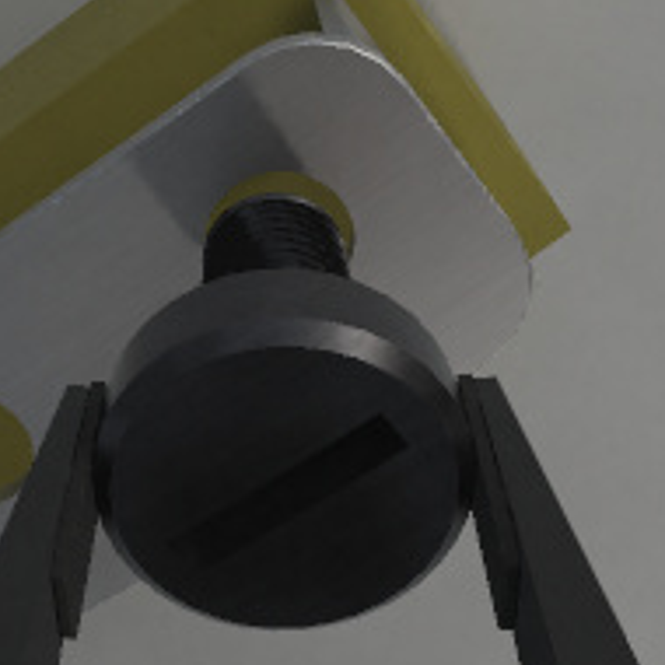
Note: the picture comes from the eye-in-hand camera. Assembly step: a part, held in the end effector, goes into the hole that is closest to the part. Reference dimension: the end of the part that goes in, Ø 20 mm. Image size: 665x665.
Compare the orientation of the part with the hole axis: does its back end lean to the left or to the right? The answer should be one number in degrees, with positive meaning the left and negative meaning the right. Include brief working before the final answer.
Tip at (275, 255)
50 mm back along its center line: (283, 450)
If it were straight, that would be at (296, 450)
The difference has a component of 13.6 px to the left
At about 9.74 px/mm, that's 13.6 / 9.74 = 1.4 mm
Its back end leans asin(1.4 / 50) = 2° that way, so its tip points to the right
Final answer: +2
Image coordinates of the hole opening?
(279, 241)
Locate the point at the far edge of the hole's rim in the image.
(287, 308)
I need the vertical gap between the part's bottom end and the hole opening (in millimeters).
5.5 mm
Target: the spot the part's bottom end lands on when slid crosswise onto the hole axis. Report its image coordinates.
(281, 257)
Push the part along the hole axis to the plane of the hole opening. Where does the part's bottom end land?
(273, 240)
